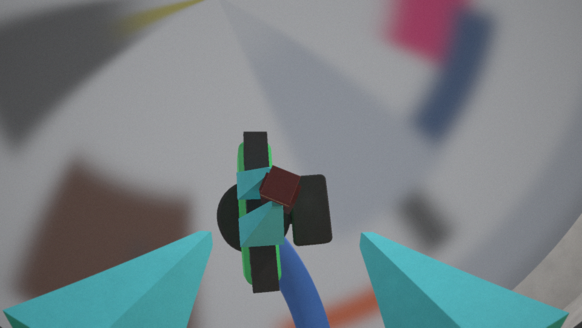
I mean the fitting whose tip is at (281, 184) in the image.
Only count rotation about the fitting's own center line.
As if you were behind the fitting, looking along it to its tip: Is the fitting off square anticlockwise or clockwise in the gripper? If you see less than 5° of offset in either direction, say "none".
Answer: anticlockwise
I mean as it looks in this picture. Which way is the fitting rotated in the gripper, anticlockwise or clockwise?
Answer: clockwise
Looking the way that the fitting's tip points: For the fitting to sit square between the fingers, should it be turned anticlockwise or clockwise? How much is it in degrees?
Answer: clockwise, 27°
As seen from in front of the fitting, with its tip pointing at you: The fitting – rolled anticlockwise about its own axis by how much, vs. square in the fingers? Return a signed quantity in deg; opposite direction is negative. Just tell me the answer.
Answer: -27
